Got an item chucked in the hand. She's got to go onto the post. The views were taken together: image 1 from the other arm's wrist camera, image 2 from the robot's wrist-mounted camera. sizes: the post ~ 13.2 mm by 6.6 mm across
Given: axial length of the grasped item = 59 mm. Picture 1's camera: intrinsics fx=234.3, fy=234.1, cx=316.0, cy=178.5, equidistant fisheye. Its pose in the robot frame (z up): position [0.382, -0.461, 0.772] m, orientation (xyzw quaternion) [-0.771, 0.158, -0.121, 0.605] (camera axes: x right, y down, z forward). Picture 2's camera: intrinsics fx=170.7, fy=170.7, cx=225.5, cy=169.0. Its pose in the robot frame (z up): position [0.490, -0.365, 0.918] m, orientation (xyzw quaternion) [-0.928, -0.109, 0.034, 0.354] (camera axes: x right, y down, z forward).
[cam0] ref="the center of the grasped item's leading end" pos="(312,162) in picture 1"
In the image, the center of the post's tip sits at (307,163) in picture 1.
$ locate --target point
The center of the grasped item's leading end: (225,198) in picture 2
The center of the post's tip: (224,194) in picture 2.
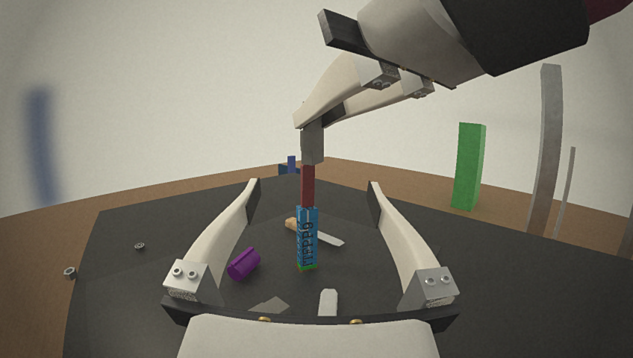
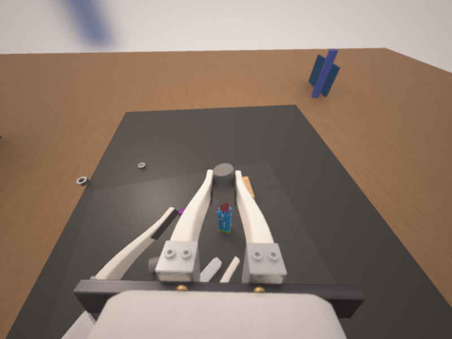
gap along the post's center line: 2.5 mm
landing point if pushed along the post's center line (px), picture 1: (312,165)
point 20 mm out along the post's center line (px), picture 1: (308,144)
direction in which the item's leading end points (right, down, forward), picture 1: [0.01, 0.95, 0.31]
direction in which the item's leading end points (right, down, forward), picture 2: [0.03, 0.62, 0.79]
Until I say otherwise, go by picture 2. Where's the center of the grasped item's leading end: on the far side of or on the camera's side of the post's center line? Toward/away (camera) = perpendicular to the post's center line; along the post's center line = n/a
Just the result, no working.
camera's side
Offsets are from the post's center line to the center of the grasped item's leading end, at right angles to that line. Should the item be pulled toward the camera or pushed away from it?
pushed
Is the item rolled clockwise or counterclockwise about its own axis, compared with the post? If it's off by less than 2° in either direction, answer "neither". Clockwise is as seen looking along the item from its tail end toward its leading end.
counterclockwise
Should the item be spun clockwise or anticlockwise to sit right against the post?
clockwise
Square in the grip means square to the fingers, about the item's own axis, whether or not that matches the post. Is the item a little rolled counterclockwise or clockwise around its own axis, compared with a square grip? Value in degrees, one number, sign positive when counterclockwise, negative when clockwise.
21
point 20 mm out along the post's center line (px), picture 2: (224,186)
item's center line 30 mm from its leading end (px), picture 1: (312,132)
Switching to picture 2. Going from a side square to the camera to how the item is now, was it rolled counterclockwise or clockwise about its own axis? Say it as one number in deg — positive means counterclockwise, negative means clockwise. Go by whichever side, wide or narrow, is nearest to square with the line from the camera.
17
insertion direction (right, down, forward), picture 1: [-0.02, 0.95, 0.30]
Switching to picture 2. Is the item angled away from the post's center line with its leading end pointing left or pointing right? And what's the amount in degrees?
right, 2°
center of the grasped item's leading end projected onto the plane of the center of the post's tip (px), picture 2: (225,199)
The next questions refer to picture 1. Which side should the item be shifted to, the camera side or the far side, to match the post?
The far side, 5.0 mm.
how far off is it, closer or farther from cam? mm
closer, 5.0 mm
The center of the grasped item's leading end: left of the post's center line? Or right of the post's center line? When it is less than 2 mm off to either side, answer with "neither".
right
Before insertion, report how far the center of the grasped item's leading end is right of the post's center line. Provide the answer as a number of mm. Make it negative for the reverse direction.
4.9
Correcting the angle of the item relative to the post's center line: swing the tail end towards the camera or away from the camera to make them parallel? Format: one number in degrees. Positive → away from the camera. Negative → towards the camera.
1
